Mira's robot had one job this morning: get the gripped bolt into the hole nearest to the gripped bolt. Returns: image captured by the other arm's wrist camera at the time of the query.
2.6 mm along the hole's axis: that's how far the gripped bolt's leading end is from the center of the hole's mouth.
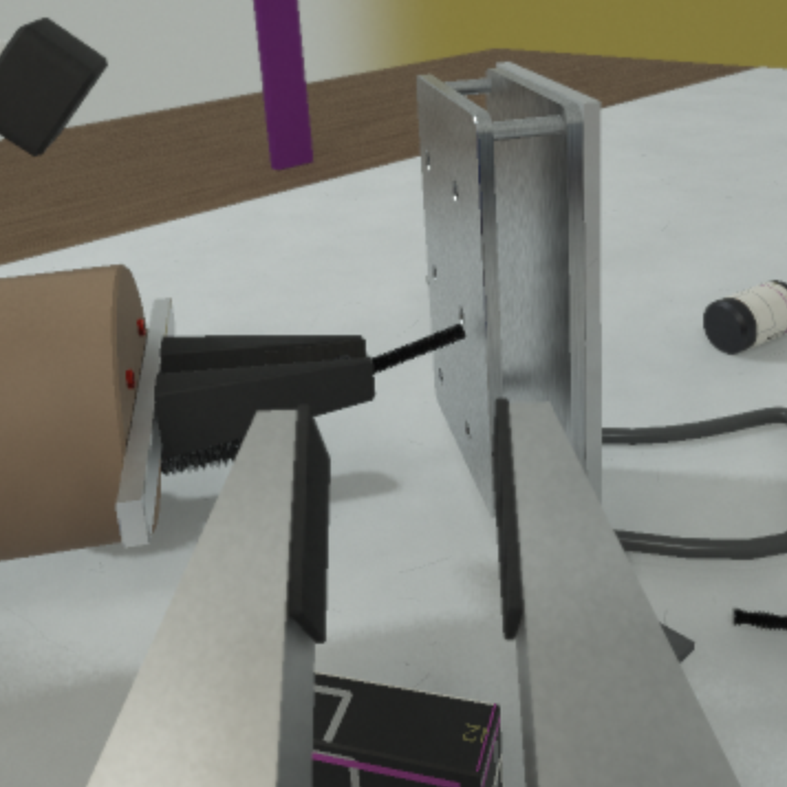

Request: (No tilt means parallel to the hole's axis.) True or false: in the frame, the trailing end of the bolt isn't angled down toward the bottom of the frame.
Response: False
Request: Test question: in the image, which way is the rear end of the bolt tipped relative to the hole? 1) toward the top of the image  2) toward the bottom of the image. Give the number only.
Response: 2
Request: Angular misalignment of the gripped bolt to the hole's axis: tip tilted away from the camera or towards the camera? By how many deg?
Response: Can't tell exactly from this view: probably between 5.0° towards and 24.0° away. A closer look or another angle would help.
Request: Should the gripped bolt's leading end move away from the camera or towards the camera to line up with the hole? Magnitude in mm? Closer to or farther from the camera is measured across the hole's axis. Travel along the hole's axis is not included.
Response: Can't tell exactly from this view: somewhere between 1.0 mm away and 16.0 mm away. A closer look or another angle would help.
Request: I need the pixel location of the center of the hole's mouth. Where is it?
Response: [461, 315]
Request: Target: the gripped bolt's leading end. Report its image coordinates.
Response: [462, 330]
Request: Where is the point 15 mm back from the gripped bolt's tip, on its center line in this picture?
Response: [415, 349]
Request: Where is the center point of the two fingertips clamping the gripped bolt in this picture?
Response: [369, 366]
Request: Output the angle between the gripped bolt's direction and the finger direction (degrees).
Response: 14.4
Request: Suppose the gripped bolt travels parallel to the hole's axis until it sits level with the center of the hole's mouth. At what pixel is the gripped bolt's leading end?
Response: [471, 329]
